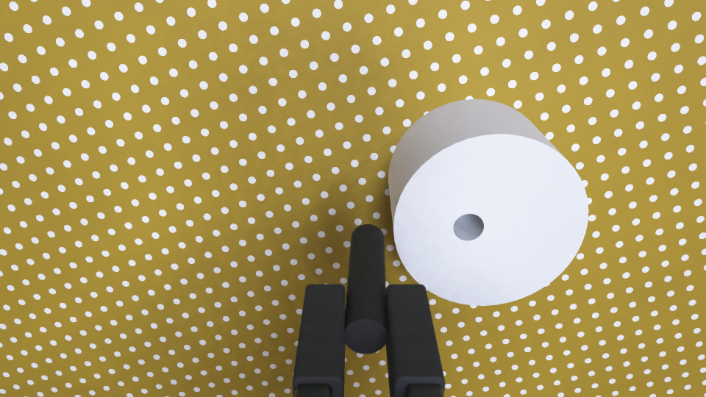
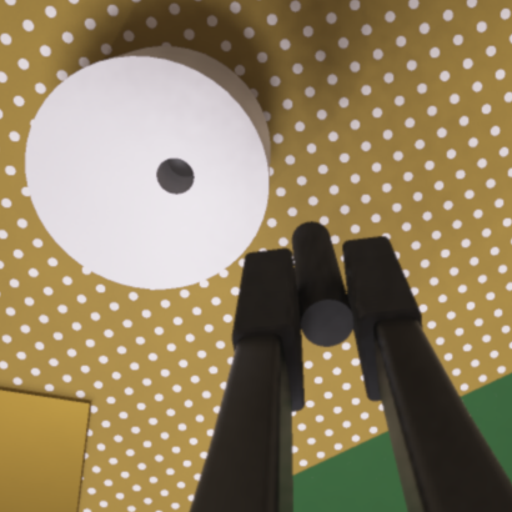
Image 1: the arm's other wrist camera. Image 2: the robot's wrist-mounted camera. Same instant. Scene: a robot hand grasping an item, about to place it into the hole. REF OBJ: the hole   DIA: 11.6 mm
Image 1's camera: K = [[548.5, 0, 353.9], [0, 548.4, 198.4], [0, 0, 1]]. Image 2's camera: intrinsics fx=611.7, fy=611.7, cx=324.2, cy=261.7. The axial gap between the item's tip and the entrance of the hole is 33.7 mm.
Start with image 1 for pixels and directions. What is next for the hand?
Move the item 34.4 mm right and 22.0 mm to the far side. Then slide it straight in.
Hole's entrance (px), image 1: (468, 227)
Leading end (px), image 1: (367, 238)
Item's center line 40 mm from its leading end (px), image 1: (365, 318)
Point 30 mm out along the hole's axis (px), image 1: (484, 270)
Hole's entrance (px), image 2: (175, 176)
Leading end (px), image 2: (311, 239)
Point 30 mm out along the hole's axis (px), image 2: (157, 205)
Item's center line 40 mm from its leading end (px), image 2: (324, 307)
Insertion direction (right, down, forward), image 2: [-0.07, -0.39, 0.92]
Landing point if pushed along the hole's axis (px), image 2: (305, 202)
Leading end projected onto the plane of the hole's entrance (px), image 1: (366, 194)
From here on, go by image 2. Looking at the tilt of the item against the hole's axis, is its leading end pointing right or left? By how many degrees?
Left, 1 deg
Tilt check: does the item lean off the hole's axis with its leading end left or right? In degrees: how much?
Left, 1 deg
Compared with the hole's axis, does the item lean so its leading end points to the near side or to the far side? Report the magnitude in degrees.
0 deg
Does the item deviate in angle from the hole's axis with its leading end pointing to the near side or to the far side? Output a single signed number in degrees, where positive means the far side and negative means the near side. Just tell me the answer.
0
